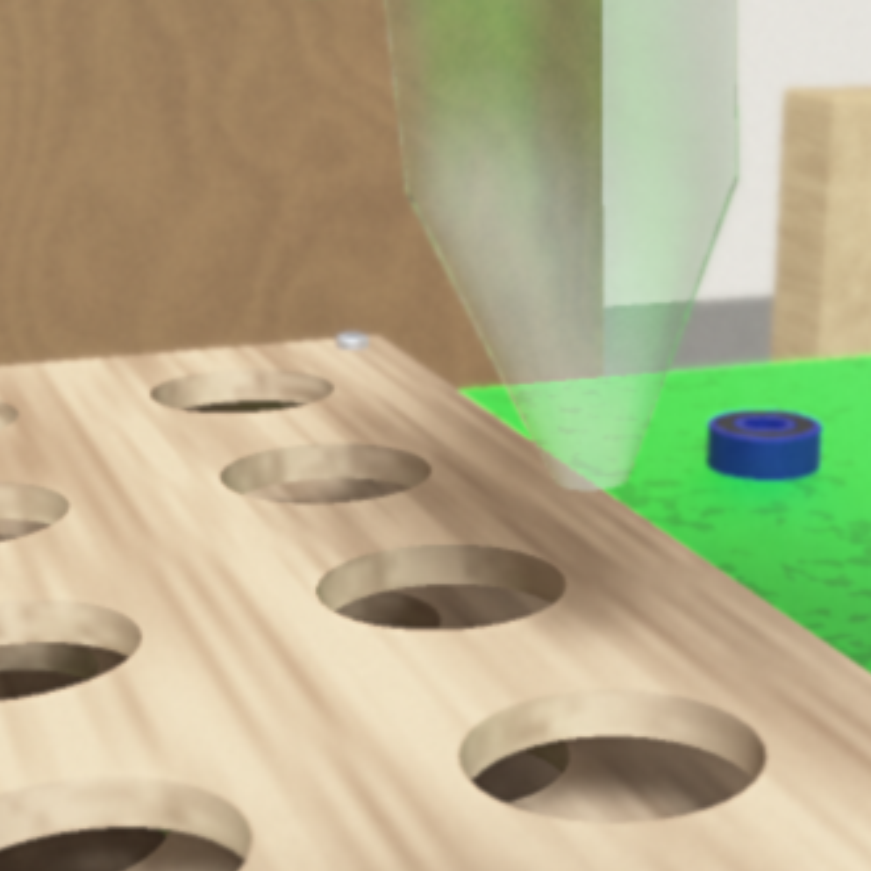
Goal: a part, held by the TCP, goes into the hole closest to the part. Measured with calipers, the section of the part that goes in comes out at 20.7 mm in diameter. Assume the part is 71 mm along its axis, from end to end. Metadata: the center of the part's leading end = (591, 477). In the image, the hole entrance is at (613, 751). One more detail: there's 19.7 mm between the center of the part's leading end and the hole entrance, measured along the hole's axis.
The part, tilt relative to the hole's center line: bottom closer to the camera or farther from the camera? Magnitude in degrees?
3° farther

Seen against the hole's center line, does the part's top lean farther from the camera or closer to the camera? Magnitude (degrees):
3° closer

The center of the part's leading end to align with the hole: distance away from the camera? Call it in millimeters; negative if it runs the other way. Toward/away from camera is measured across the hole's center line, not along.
-2

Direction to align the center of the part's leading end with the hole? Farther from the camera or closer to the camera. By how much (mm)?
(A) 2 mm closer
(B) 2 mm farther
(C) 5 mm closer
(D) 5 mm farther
A

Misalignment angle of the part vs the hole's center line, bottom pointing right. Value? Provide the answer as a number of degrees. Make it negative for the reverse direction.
3
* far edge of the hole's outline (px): (611, 689)
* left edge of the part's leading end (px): (553, 479)
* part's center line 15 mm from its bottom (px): (577, 245)
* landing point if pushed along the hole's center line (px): (594, 739)
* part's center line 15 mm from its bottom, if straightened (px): (588, 243)
